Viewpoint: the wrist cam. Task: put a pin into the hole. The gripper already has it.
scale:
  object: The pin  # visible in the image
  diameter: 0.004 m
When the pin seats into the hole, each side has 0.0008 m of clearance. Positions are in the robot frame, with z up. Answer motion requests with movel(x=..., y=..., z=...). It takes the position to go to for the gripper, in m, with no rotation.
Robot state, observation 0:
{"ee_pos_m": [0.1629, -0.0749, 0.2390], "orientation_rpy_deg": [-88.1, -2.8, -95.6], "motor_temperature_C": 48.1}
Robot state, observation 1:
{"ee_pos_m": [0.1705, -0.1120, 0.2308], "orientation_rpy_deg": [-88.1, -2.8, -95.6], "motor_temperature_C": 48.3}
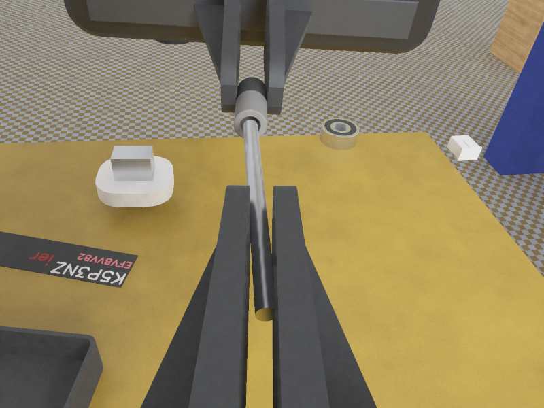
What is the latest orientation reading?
[-88.1, -2.8, -95.6]

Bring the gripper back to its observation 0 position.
movel(x=0.1629, y=-0.0749, z=0.2390)

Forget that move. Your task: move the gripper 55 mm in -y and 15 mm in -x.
movel(x=0.1555, y=-0.1670, z=0.2308)
